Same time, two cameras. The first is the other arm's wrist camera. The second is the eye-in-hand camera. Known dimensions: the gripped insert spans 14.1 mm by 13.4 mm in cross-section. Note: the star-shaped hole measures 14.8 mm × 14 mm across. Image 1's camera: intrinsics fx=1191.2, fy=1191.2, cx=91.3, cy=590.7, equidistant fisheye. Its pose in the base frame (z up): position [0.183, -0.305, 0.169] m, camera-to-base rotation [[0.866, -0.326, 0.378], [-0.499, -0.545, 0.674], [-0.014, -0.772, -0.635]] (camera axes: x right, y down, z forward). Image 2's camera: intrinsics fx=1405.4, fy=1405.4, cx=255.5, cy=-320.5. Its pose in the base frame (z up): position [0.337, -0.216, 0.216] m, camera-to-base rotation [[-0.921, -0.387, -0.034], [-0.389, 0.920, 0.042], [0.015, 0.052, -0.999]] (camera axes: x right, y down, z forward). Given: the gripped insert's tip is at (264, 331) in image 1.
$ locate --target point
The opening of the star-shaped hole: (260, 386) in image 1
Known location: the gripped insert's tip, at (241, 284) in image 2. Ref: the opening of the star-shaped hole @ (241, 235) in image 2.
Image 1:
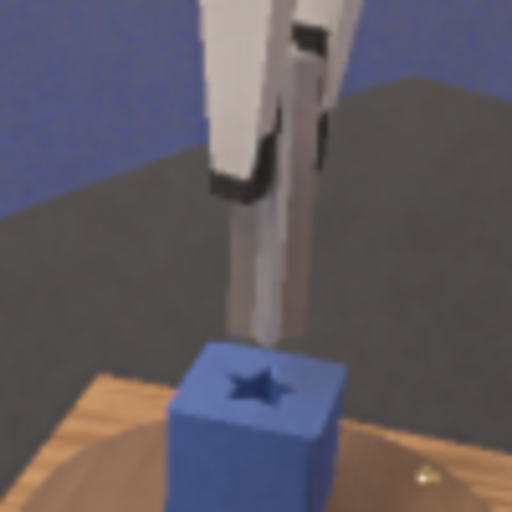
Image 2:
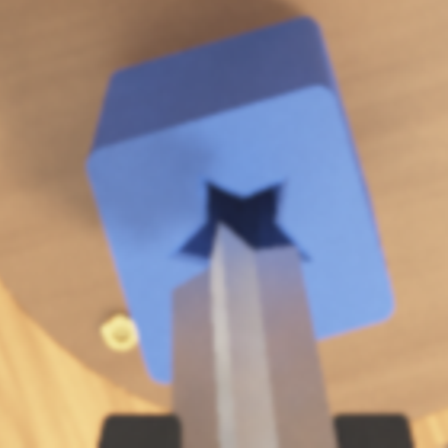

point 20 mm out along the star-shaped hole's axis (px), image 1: (267, 291)
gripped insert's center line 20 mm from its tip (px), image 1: (269, 234)
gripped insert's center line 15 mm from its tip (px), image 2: (248, 357)
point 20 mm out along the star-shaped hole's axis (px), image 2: (242, 323)
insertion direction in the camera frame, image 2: [-0.02, -0.05, 1.00]
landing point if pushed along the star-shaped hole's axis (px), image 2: (240, 235)
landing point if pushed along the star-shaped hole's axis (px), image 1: (260, 386)

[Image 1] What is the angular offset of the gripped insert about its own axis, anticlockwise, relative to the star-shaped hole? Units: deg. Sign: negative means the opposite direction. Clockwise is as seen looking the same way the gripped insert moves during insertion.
-16

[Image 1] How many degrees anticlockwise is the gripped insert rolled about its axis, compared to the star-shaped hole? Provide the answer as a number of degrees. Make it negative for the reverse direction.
-16

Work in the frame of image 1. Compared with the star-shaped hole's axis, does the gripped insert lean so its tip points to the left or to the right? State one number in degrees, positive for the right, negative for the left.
0

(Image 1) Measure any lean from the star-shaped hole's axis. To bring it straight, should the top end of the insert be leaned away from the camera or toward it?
Lean it 2 degrees away from the camera.

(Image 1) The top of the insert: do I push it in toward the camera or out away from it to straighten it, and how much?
Out away from the camera, 2 degrees

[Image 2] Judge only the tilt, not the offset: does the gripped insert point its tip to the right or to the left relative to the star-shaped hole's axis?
left

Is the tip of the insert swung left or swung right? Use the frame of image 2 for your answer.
It's swung left.
